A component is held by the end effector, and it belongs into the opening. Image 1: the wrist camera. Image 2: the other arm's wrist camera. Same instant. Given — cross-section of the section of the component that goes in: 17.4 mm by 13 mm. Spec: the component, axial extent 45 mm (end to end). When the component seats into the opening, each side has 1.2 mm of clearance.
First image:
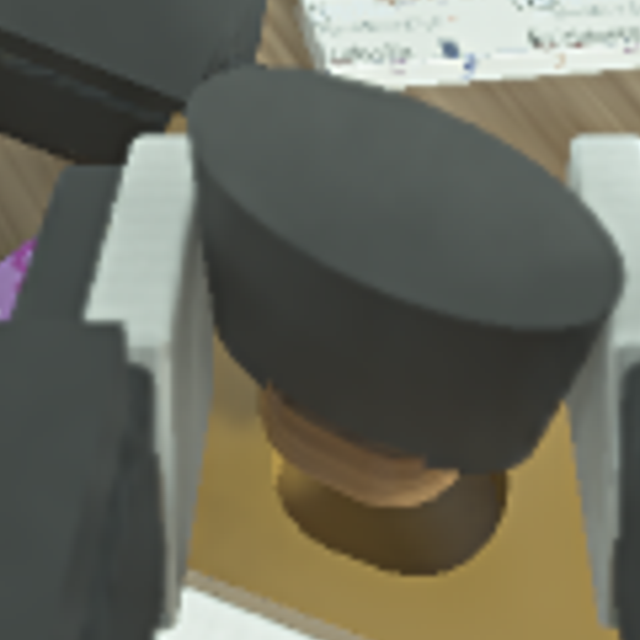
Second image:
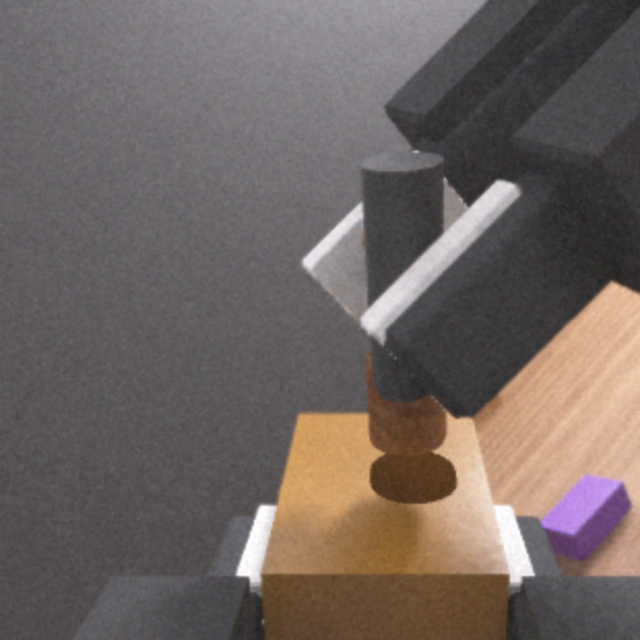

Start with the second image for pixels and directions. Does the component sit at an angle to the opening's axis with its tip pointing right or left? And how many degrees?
right, 2°
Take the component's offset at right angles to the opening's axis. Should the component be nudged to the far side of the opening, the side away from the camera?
Yes
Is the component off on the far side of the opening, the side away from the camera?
No
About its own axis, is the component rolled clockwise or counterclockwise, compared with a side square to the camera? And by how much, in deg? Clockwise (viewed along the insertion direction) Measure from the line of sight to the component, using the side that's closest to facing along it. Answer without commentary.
clockwise, 4°
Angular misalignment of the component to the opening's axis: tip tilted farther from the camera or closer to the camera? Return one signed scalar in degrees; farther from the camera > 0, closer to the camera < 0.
-1
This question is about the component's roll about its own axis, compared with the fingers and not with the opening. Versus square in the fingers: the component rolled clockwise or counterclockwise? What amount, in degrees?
clockwise, 25°
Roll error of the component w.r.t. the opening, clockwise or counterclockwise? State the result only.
clockwise
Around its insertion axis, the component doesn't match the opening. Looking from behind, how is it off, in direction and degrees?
Clockwise by 5°
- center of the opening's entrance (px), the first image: (390, 470)
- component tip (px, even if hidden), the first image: (365, 414)
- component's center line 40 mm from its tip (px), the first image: (397, 224)
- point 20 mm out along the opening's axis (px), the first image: (398, 401)
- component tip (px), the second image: (408, 434)
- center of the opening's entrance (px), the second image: (413, 475)
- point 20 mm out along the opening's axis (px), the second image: (414, 370)
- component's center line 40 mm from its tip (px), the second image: (403, 194)
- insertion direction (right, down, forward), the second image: [0.00, 0.92, 0.39]
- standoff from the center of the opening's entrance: 9.5 mm
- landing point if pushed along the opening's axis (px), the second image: (407, 482)
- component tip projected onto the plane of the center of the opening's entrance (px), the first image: (363, 446)
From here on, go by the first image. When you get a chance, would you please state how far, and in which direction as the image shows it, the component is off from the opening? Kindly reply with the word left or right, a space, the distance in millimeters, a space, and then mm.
left 2.3 mm
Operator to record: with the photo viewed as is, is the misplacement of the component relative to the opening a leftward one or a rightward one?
Leftward
